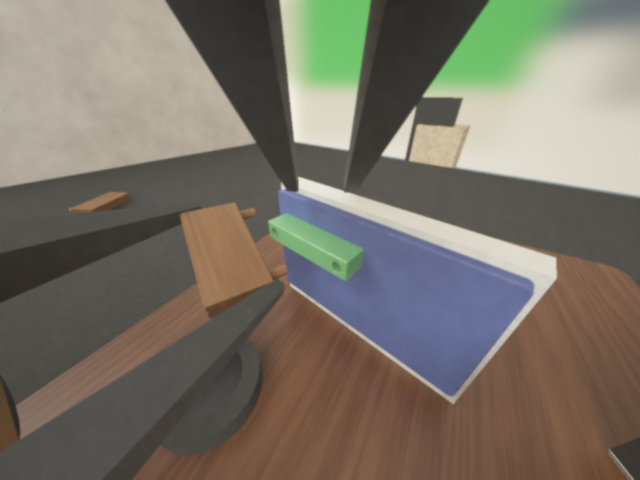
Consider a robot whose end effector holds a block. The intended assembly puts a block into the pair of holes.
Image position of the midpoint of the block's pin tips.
[269, 238]
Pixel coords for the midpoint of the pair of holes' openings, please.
[302, 248]
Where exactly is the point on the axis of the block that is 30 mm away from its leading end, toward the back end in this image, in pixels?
[211, 255]
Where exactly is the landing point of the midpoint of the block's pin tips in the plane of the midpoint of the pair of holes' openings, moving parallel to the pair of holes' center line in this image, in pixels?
[279, 233]
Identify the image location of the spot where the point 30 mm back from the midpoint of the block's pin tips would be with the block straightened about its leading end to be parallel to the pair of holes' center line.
[217, 263]
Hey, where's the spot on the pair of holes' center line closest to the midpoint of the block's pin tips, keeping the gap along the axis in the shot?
[292, 254]
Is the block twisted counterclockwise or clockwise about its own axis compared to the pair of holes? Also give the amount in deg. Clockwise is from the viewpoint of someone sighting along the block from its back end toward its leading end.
Clockwise, 16.3 deg
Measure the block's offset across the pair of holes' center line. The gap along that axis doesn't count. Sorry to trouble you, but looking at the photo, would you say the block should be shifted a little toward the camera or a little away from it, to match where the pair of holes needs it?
toward
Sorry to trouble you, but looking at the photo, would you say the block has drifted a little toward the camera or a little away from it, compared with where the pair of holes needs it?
away
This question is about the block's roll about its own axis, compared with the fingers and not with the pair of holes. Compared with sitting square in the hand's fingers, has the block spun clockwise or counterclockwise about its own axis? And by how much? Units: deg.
Counterclockwise, 0.7 deg
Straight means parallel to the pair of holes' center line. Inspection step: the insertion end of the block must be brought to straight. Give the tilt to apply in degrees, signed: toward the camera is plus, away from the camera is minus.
-13.0°
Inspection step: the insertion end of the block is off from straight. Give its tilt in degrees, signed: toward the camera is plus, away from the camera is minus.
13.0°
